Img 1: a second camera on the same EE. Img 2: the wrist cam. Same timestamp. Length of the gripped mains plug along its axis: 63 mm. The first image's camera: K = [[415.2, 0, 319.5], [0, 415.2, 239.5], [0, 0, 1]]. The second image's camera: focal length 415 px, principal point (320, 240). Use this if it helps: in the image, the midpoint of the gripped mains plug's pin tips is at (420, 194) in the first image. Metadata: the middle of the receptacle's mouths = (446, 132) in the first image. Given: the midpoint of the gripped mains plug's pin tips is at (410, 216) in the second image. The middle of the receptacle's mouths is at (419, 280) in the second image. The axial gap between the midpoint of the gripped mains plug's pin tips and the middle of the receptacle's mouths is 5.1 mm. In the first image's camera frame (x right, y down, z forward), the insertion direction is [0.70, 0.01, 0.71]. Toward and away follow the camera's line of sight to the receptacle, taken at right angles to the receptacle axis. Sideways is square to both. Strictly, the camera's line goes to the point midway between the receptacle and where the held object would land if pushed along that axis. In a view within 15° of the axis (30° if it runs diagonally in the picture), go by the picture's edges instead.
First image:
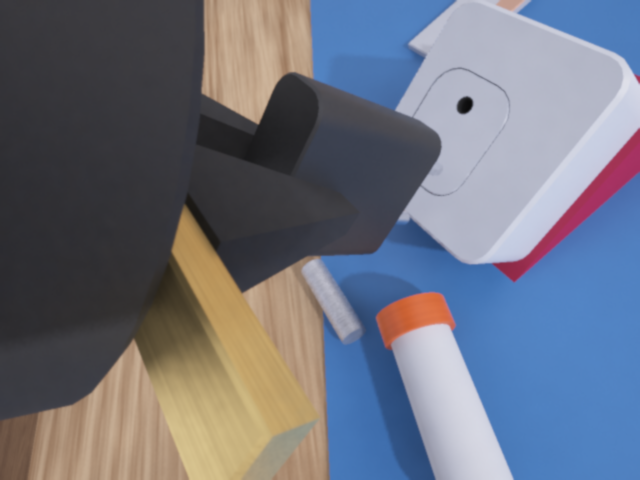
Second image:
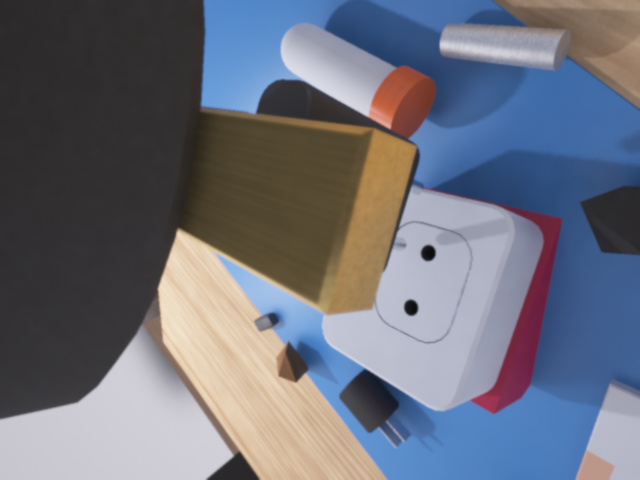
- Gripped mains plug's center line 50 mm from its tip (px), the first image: (306, 177)
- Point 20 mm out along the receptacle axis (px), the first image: (412, 119)
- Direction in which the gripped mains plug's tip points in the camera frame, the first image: [0.71, 0.00, 0.71]
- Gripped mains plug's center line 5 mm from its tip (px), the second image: (402, 214)
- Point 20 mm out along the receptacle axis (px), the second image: (386, 278)
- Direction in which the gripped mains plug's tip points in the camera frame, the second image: [0.67, 0.10, 0.74]
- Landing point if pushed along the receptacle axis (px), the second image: (417, 218)
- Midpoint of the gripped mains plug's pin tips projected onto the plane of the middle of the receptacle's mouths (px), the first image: (428, 195)
